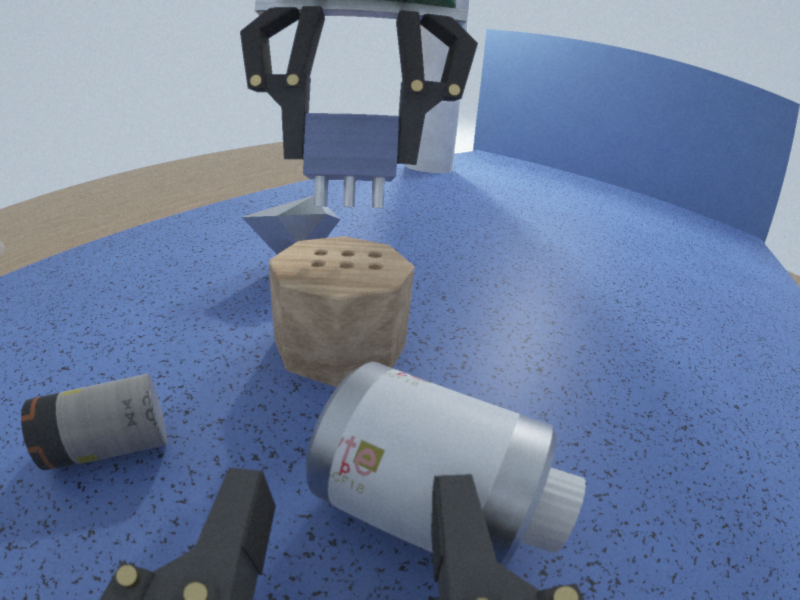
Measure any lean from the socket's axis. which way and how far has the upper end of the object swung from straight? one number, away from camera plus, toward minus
+18°
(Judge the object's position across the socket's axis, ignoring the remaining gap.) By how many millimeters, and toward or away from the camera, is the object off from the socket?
7.0 mm away from the camera.
